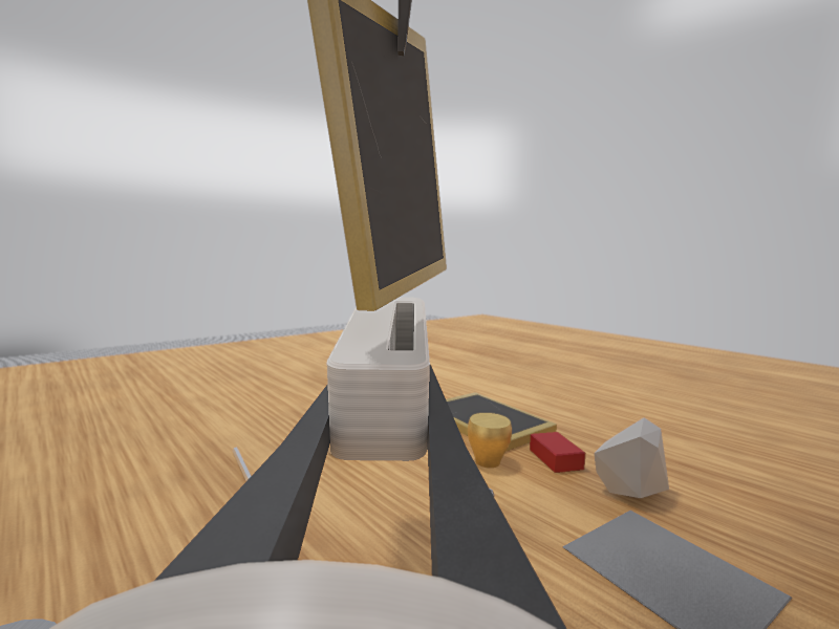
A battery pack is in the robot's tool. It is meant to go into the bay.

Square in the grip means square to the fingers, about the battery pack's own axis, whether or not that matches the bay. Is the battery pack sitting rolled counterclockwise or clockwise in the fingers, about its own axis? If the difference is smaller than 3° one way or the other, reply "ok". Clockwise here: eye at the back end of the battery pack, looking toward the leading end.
Clockwise
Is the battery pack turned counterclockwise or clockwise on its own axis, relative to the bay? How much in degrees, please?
Clockwise, 25°
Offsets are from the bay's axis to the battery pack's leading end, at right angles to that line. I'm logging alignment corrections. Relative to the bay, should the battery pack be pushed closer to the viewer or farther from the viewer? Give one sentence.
It should be pushed farther from the viewer.
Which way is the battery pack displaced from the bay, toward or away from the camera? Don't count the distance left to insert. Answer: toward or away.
toward
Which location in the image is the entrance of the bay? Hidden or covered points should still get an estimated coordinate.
[403, 320]
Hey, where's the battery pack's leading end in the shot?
[409, 287]
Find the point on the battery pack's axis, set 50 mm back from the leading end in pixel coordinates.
[389, 120]
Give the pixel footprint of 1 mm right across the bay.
2.9
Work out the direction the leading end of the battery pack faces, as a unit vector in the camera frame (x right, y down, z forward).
[0.11, 0.95, 0.28]
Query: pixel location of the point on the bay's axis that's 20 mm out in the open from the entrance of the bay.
[404, 262]
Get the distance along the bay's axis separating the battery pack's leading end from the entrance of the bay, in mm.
12.6 mm
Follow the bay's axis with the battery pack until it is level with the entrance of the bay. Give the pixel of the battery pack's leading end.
[408, 324]
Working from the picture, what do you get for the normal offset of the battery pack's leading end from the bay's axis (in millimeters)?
4.0 mm
